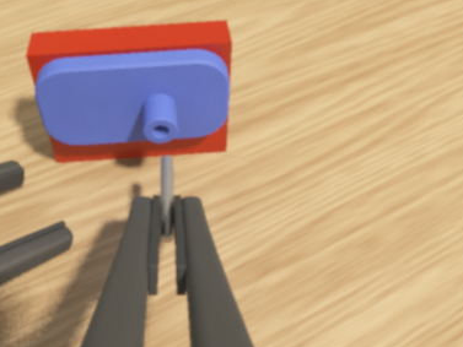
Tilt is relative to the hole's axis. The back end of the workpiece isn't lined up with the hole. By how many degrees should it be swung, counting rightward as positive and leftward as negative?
+2.9°

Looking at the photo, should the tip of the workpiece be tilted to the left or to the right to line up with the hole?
To the left.

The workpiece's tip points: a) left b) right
b

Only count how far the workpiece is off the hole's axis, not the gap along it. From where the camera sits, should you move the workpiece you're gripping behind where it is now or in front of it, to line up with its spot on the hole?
In front

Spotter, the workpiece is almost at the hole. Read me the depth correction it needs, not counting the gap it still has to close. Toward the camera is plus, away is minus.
+4 mm

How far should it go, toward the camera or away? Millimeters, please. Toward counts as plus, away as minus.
+4 mm

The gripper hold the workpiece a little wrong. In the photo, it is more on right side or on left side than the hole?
Right side
